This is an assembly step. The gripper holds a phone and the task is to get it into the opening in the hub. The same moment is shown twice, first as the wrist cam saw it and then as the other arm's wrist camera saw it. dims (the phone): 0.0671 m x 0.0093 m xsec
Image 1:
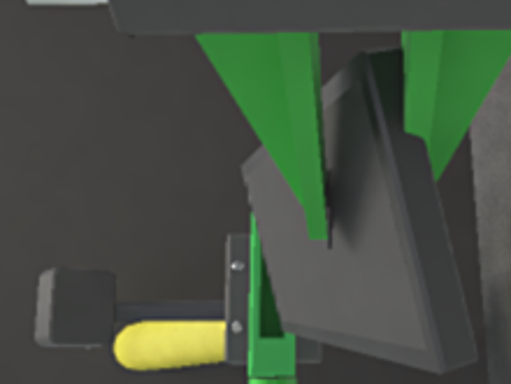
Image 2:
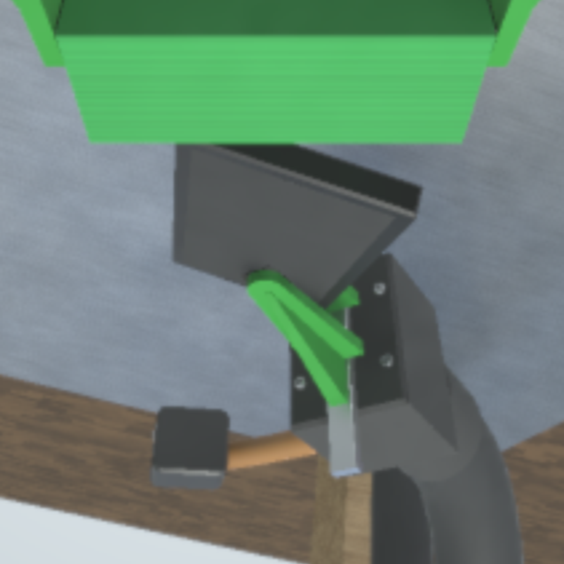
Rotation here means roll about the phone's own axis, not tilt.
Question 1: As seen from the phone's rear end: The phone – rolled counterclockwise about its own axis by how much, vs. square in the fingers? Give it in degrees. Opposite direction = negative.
14
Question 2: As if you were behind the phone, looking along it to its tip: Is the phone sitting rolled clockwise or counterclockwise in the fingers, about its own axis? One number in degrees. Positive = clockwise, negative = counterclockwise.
-14
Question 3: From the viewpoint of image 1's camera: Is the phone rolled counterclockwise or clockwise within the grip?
counterclockwise
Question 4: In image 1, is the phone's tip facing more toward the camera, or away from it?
away
